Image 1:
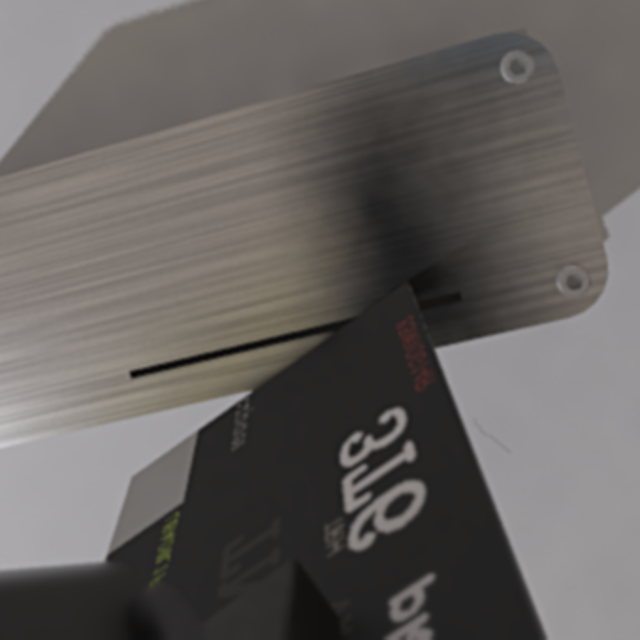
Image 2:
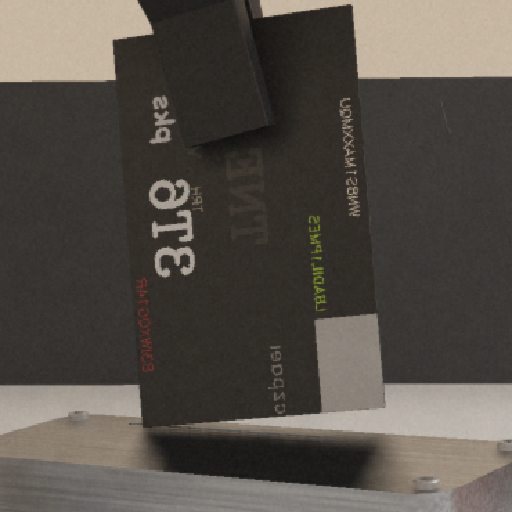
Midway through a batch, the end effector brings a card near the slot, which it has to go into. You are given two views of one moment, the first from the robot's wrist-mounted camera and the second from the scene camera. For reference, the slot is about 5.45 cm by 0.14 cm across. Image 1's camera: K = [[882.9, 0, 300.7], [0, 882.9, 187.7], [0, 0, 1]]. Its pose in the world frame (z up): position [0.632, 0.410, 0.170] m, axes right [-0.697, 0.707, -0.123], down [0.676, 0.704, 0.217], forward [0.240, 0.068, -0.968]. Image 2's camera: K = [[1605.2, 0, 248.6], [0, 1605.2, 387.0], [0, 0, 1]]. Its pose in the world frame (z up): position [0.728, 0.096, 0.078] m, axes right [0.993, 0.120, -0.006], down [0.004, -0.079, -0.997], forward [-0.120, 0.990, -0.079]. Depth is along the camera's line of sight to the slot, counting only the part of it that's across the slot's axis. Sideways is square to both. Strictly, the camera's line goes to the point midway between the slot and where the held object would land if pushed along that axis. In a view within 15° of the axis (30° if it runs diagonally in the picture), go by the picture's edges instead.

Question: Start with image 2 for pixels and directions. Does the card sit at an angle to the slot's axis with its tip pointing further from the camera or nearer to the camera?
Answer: nearer
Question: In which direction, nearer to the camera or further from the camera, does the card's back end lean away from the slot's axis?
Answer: further
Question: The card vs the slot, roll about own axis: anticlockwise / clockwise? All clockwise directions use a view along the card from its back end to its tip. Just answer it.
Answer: anticlockwise
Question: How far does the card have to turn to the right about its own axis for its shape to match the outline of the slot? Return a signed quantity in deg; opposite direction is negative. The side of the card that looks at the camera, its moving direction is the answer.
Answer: -21
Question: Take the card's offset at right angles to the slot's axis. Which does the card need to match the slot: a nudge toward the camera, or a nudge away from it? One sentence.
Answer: It needs a nudge toward the camera.
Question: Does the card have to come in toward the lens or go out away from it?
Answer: in
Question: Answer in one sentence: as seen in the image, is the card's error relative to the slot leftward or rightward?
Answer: Its error is rightward.
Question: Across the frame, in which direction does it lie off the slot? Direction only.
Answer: right
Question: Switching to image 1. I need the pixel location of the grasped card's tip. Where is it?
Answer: [267, 383]
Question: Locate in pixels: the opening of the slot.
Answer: [289, 336]
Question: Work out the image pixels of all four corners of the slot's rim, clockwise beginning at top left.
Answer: [133, 369], [454, 292], [456, 302], [136, 378]
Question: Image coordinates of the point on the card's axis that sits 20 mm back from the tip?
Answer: [263, 449]
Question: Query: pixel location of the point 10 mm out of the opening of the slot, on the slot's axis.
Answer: [278, 356]
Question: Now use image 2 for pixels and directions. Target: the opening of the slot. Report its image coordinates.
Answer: [227, 430]
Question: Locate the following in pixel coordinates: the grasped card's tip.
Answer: [261, 418]
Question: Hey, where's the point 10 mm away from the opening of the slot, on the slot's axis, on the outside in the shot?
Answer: [224, 384]
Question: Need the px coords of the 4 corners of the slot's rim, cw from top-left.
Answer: [130, 424], [134, 423], [333, 437], [329, 438]
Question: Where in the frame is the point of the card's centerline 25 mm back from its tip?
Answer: [252, 302]
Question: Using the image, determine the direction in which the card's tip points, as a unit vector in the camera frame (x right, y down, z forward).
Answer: [0.08, 1.00, -0.03]
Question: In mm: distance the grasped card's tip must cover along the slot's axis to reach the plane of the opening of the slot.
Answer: 1.8 mm
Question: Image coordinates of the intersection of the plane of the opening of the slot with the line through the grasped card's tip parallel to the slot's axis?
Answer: [262, 426]
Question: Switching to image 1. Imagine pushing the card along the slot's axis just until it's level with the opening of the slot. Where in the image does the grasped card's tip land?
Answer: [269, 379]
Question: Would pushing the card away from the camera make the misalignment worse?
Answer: Yes
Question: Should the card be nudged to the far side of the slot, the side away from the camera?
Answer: No
